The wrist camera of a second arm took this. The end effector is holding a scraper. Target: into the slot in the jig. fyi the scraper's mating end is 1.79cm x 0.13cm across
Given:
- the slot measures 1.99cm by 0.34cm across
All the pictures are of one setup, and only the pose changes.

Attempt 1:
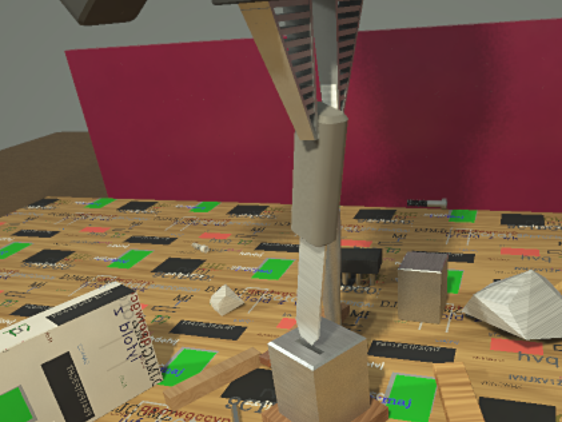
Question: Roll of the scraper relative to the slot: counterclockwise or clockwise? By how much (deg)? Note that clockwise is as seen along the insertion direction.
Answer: Clockwise, 3°
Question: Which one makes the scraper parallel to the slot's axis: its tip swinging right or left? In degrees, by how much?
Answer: Right, 8°
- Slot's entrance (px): (309, 346)
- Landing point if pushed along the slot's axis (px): (307, 344)

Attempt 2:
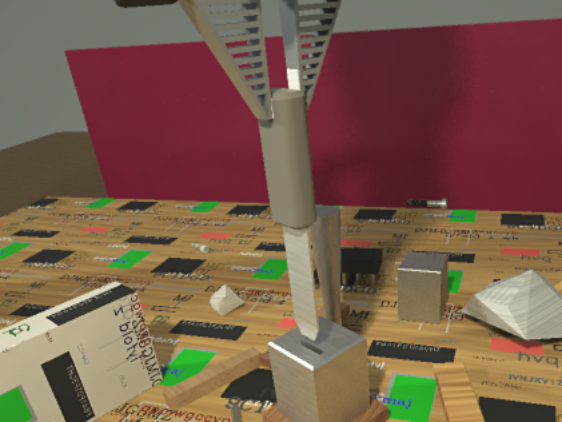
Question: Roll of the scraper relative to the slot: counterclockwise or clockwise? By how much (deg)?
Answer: 0°
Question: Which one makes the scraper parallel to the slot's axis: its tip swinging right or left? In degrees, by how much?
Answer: 0°
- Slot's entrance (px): (309, 346)
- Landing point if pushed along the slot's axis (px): (309, 346)
